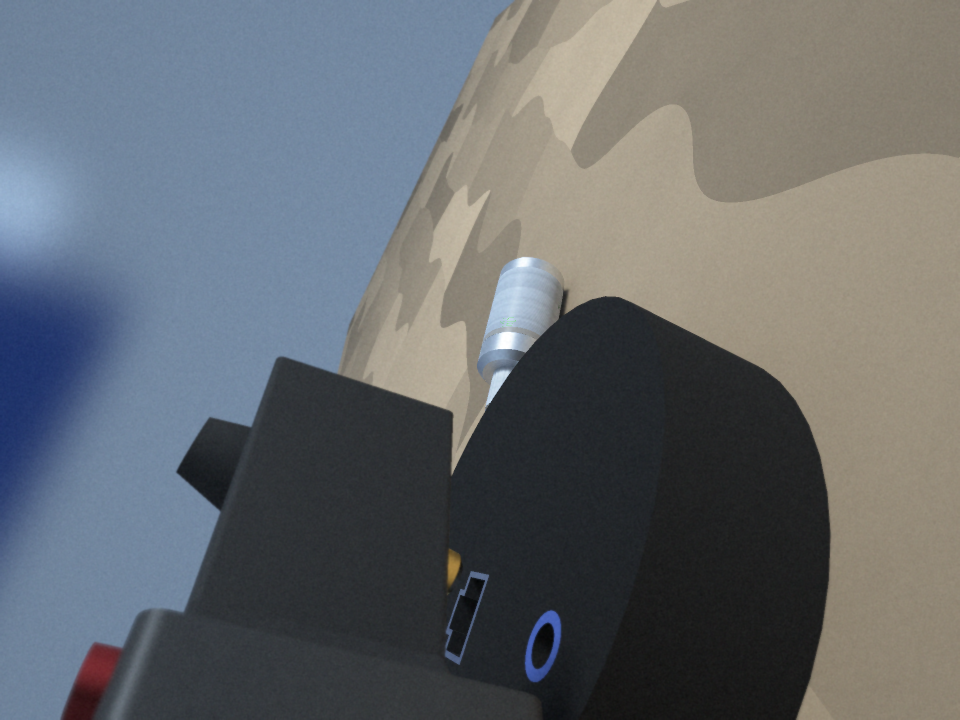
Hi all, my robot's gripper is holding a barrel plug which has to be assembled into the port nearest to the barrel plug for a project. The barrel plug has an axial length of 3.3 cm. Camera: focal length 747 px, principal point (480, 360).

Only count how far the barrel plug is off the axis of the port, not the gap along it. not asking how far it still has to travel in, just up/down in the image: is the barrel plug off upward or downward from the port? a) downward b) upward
b
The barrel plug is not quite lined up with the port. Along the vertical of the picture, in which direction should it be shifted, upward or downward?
Downward
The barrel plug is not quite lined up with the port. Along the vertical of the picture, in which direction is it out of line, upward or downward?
Upward
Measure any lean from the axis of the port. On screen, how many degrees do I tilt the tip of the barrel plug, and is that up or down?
5.9°, up
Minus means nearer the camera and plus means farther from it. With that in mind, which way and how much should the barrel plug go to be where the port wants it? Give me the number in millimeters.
+4.4 mm
